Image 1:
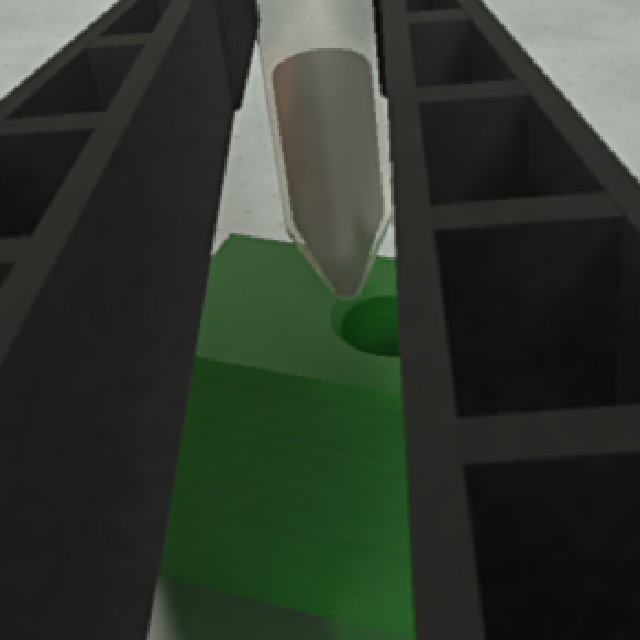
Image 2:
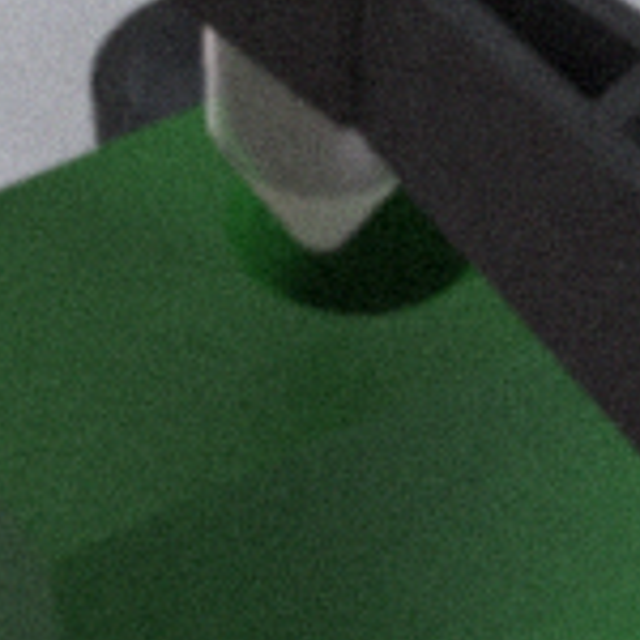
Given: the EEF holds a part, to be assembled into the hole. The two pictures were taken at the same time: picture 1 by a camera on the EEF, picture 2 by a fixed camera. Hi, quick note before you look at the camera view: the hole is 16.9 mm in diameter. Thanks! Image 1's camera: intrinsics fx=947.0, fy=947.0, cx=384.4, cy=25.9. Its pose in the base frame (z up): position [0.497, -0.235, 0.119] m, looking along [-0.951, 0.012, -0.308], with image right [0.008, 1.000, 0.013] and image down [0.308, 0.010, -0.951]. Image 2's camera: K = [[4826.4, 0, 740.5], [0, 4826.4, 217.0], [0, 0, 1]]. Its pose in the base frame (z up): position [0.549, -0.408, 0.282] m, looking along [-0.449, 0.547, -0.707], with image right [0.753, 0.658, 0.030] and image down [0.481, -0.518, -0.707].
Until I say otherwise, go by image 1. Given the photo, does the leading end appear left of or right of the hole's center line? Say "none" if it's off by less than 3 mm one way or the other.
left
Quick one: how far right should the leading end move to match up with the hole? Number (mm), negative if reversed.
7.3
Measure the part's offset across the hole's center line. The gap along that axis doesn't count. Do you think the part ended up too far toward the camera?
Yes
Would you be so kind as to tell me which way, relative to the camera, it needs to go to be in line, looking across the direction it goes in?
Away from the camera
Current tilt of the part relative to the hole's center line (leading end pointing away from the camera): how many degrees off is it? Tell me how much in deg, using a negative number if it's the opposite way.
8
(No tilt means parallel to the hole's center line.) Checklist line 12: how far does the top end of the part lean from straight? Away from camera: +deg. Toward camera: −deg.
-8°
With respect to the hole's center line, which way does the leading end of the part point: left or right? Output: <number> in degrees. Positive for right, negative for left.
5
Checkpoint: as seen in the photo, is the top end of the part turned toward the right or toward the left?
left
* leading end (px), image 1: (347,292)
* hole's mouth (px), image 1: (393,316)
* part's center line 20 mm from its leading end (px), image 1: (334,184)
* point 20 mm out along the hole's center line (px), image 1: (396,204)
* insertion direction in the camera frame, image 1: [-0.01, 0.95, 0.31]
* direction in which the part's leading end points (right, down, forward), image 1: [0.07, 0.90, 0.44]
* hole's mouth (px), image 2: (361,217)
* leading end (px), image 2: (321,227)
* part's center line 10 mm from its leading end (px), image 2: (322,144)
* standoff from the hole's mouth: 6.6 mm
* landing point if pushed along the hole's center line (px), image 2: (324,291)
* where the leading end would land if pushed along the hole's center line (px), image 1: (347,328)
